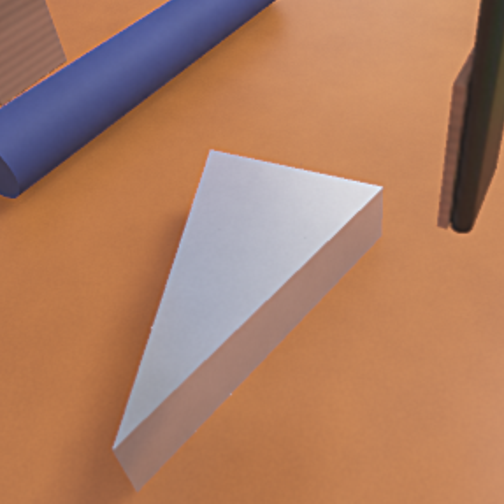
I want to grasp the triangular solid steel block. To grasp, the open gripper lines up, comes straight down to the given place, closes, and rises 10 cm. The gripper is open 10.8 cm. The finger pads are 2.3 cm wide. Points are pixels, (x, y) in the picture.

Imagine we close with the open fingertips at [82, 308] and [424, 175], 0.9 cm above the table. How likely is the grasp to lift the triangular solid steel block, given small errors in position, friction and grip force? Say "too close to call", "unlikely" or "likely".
too close to call
